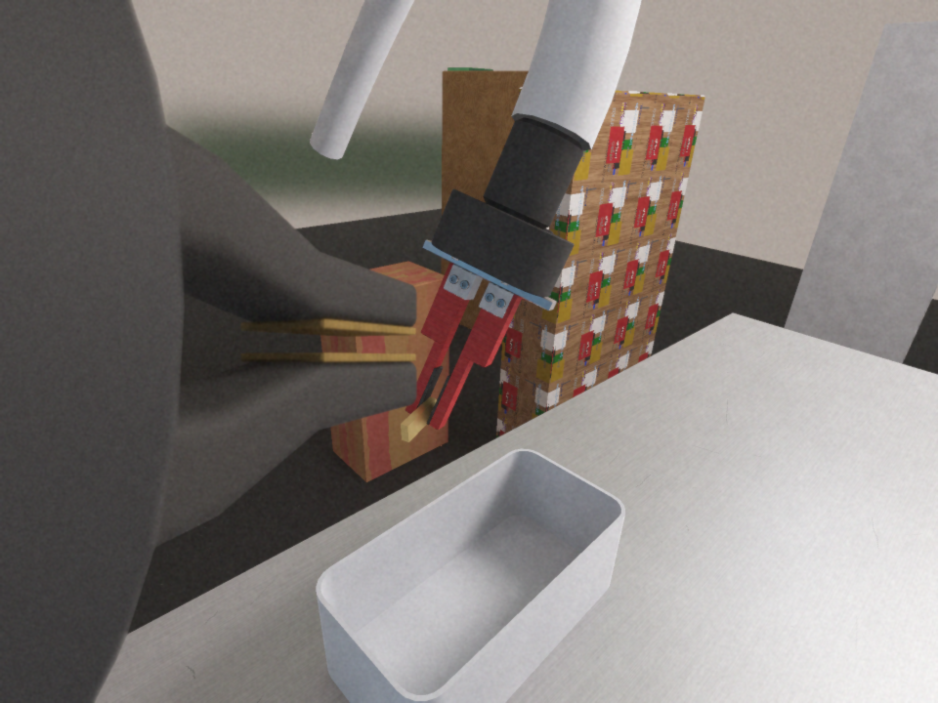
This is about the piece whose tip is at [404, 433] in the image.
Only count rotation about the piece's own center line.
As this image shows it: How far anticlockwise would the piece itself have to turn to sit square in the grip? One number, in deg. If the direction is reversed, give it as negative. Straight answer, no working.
-16
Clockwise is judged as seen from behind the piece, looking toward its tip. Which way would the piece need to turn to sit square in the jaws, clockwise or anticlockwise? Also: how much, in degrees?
anticlockwise, 16 degrees
